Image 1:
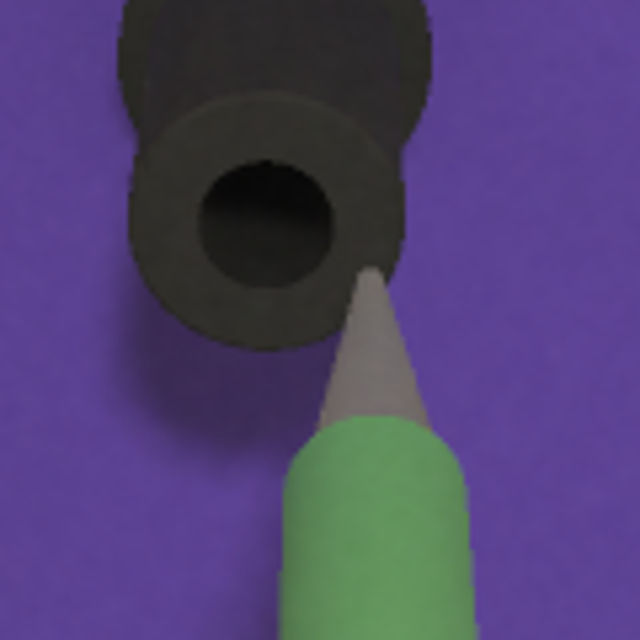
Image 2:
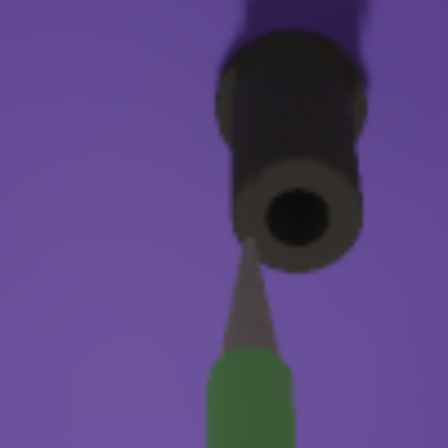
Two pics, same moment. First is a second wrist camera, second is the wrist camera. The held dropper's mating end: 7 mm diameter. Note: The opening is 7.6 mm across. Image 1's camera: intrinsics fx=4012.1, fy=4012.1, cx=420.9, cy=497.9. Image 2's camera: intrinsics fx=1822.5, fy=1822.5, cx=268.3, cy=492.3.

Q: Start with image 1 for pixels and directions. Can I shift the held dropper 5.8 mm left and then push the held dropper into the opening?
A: Yes. It's already straight, so go ahead.
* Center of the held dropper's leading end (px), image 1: x=370, y=280
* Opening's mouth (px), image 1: x=265, y=225
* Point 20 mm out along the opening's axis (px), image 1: x=258, y=367
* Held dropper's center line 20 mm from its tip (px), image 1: x=373, y=431
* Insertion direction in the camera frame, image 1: [-0.02, -0.42, 0.91]
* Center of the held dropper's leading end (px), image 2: x=248, y=243
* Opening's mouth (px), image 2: x=297, y=217
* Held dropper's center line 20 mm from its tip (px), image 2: x=249, y=340
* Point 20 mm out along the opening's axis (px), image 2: x=303, y=310
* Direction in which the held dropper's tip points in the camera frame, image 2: [-0.01, -0.62, 0.79]
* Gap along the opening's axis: 6.8 mm
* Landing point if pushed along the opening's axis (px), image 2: x=248, y=213
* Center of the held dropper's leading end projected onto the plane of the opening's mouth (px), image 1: x=369, y=234
